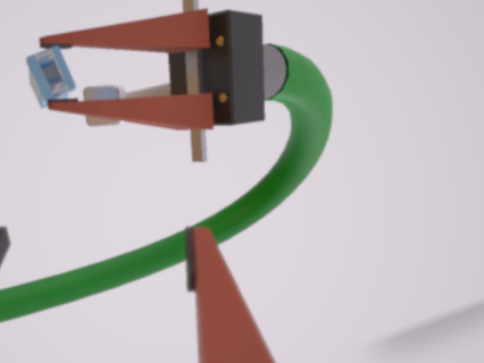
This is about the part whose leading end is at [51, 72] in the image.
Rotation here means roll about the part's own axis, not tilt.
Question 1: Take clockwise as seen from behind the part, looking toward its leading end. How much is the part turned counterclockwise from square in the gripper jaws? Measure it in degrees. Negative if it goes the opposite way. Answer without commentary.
-17.4
